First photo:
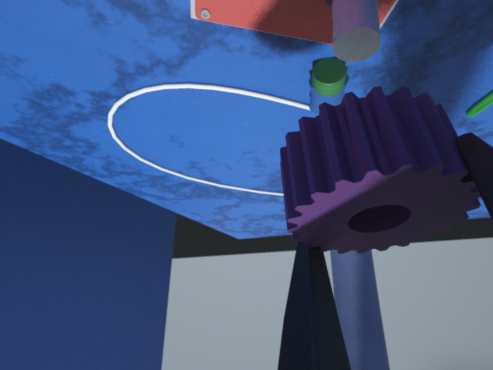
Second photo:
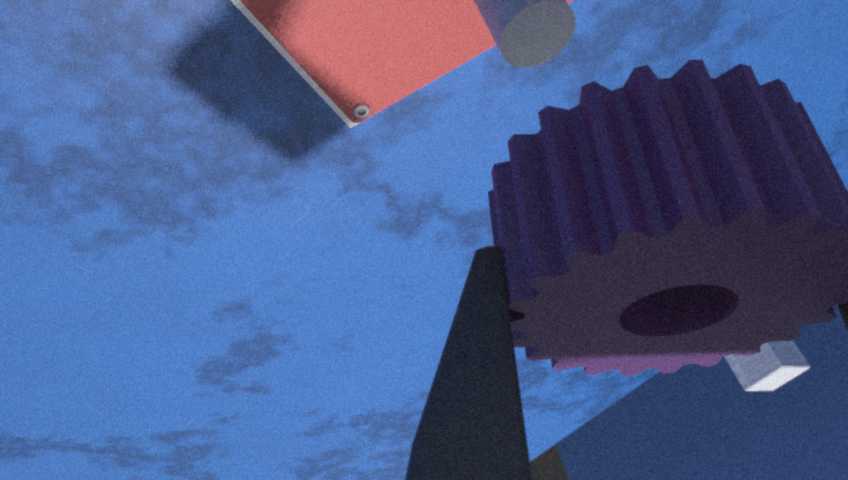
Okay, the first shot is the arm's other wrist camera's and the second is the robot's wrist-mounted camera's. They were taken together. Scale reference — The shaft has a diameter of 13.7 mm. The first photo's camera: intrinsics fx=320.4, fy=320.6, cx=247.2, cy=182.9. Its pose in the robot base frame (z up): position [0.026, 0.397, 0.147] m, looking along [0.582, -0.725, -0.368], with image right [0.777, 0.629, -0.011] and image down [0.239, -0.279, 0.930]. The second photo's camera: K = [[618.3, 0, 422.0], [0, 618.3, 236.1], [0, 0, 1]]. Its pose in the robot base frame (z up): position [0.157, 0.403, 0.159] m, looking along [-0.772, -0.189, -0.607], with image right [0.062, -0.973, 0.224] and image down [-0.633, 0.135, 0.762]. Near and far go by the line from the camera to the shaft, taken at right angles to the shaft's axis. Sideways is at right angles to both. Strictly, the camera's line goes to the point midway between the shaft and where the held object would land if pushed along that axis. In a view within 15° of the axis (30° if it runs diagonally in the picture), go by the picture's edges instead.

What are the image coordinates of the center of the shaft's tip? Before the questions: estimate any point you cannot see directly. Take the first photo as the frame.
(356, 45)
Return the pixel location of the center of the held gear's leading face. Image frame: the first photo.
(358, 149)
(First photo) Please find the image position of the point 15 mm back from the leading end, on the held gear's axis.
(372, 198)
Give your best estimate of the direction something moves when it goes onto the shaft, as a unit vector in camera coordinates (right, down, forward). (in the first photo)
[0.09, -0.92, 0.38]
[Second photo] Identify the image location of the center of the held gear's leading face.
(639, 178)
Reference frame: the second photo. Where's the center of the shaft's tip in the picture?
(537, 35)
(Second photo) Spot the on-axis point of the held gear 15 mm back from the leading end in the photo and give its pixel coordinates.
(665, 271)
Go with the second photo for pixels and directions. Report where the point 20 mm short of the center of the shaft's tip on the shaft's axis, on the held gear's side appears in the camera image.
(584, 116)
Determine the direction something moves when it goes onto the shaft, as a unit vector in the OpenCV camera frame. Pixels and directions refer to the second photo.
[-0.26, -0.80, 0.54]
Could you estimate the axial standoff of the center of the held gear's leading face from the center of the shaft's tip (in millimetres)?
34.4 mm
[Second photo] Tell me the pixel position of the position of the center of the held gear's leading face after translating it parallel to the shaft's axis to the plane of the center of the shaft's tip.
(548, 28)
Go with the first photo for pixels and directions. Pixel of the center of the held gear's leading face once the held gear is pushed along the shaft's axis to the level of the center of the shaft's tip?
(354, 51)
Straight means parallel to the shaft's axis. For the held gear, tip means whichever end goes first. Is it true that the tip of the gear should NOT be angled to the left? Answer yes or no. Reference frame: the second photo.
no
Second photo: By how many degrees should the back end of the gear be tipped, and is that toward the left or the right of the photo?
12°, toward the right.
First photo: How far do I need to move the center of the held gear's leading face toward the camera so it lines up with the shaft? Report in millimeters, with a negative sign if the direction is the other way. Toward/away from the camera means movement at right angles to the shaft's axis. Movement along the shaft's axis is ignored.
2.0
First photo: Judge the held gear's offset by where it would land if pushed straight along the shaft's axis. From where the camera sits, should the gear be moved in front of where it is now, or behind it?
in front
